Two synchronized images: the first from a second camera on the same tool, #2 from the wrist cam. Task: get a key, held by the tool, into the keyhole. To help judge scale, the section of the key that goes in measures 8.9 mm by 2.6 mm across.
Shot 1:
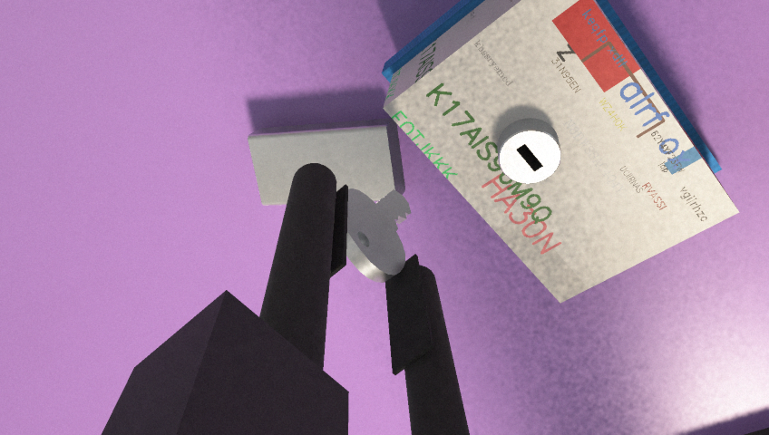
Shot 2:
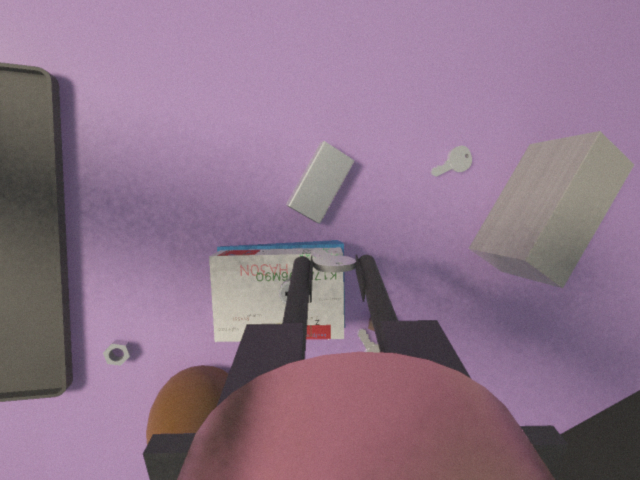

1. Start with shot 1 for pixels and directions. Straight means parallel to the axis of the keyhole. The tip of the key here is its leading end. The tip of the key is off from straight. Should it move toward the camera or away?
toward
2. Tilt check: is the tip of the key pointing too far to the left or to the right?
right
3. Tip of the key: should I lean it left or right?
Left.
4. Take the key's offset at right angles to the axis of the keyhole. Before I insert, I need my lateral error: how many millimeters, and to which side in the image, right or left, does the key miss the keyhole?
36.2 mm, left
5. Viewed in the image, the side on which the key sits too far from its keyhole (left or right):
Left
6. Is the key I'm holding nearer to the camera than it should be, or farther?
It's farther than it should be.
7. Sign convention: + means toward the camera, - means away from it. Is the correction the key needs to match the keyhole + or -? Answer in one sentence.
The correction is +.
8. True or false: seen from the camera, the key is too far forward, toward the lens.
False
